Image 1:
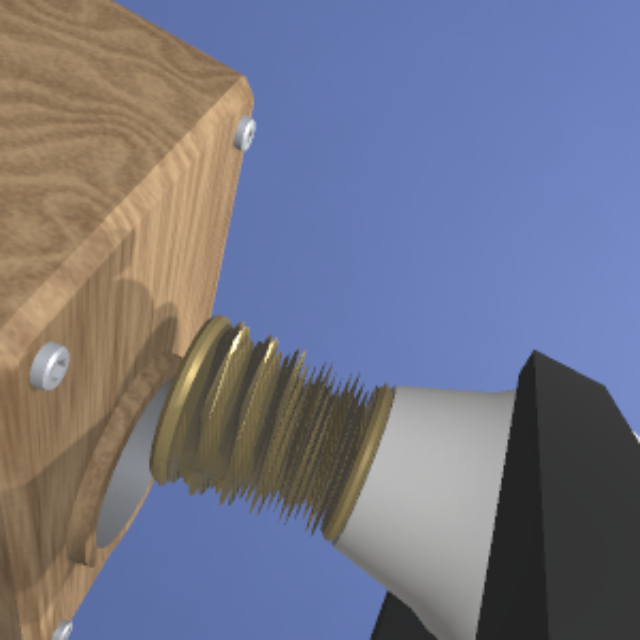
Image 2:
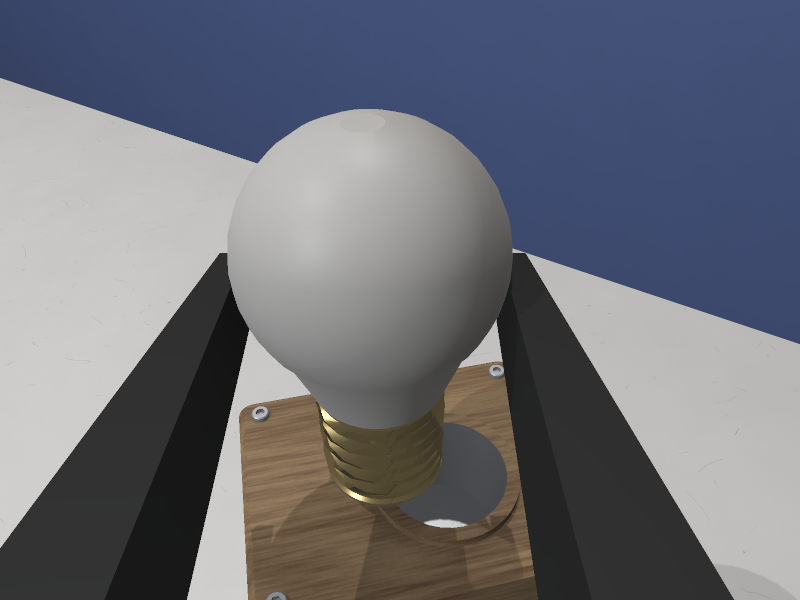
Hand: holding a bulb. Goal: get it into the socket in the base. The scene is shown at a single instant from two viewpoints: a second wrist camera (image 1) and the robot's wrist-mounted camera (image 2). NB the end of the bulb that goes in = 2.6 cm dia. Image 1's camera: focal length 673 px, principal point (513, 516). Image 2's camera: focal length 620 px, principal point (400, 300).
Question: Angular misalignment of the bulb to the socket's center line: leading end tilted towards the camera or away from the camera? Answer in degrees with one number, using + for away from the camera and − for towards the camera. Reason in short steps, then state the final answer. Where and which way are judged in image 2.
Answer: Leading end at (384, 457)
50 mm back along its center line: (372, 278)
If it were straight, that would be at (380, 280)
The difference has a component of 1.8 px away from the camera
At about 3.65 px/mm, that's 1.8 / 3.65 = 0.5 mm
Its rear end leans asin(0.5 / 50) = 1° that way, so its leading end points towards the camera
Final answer: -1

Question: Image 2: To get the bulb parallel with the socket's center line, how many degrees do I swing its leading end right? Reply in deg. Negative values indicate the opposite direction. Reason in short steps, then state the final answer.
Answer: Leading end at (384, 457)
50 mm back along its center line: (372, 278)
If it were straight, that would be at (380, 280)
The difference has a component of 7.4 px left
At about 5.87 px/mm, that's 7.4 / 5.87 = 1.3 mm
Its rear end leans asin(1.3 / 50) = 1° that way, so its leading end points right
Final answer: -1
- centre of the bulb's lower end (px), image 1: (185, 396)
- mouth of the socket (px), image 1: (141, 461)
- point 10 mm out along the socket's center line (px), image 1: (210, 487)
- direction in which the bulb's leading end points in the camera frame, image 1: [-0.89, -0.35, -0.30]
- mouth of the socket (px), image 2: (445, 470)
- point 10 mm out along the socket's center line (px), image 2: (447, 443)
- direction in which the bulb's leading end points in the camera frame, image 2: [0.02, 0.77, 0.63]
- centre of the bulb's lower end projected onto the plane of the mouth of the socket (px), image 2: (384, 466)
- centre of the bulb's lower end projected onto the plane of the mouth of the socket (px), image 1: (162, 387)
